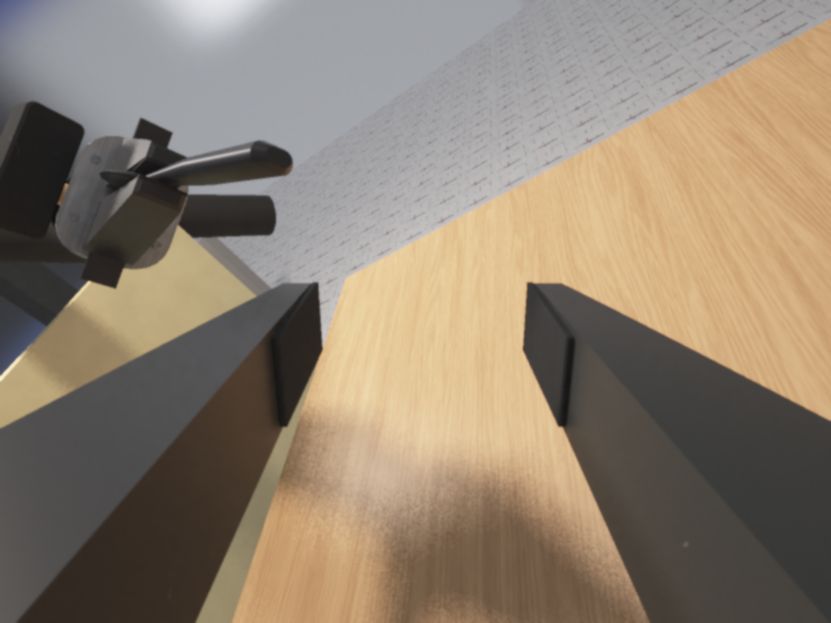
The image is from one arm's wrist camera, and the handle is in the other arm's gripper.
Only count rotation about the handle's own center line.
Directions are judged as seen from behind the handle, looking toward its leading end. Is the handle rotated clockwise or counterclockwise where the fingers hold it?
clockwise

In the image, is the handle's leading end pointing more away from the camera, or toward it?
toward

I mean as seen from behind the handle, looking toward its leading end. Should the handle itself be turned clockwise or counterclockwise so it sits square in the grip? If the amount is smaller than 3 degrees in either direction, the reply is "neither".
counterclockwise

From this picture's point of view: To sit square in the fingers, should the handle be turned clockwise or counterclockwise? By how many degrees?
clockwise, 6 degrees
